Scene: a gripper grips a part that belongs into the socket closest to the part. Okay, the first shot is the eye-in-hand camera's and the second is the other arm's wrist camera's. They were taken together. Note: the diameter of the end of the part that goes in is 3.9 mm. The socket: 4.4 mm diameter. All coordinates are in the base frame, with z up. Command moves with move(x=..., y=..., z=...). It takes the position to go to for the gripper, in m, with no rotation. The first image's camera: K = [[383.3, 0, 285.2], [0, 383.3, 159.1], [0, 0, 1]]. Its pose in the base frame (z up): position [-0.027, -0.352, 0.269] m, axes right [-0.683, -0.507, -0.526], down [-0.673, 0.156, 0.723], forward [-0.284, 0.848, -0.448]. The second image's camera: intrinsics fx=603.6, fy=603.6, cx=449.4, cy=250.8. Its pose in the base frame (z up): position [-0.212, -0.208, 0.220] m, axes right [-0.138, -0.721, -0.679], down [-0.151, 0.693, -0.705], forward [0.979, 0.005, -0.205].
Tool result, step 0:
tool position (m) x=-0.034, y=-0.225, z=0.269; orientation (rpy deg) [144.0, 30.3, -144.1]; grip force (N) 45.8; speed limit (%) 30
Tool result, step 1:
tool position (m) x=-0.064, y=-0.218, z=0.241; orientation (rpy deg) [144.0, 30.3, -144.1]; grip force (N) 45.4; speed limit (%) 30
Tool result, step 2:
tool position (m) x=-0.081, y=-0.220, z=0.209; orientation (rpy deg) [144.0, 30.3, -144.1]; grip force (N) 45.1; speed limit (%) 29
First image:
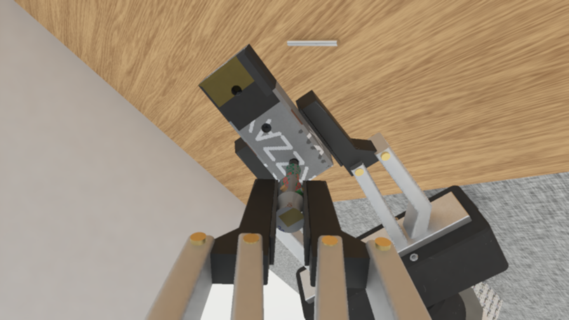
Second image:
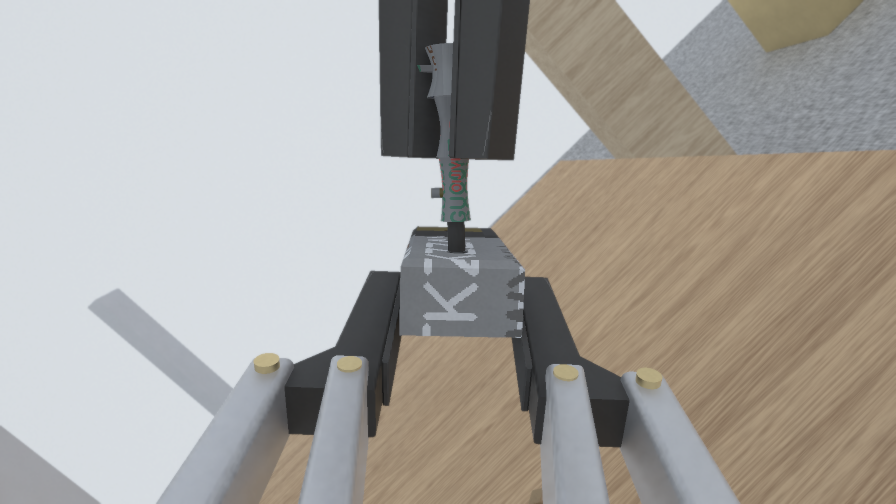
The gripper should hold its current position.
move(x=-0.081, y=-0.220, z=0.209)

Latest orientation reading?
[144.0, 30.3, -144.1]

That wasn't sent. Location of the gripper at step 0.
x=-0.034, y=-0.225, z=0.269
